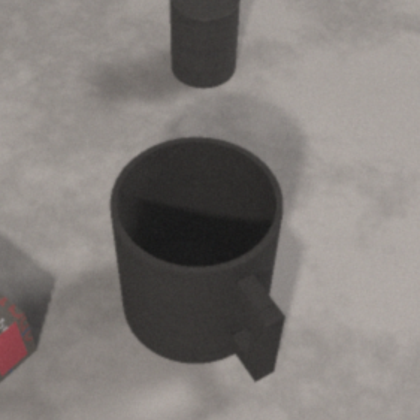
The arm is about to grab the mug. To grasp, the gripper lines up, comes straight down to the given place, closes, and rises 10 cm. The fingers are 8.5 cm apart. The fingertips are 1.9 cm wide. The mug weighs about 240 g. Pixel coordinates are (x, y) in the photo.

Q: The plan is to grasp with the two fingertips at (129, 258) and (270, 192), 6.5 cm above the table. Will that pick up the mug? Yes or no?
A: No
